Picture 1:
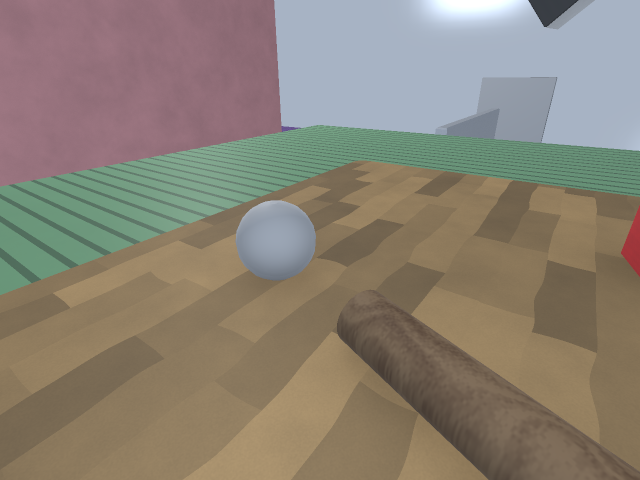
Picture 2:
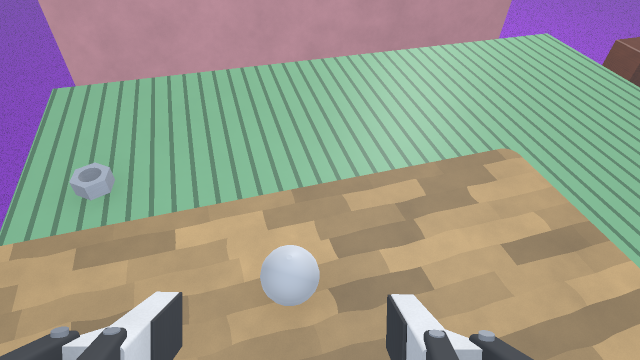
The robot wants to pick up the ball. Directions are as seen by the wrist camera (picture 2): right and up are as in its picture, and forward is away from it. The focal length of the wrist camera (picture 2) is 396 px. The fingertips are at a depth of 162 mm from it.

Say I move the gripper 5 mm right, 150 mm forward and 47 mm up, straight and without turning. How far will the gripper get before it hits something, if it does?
All the way
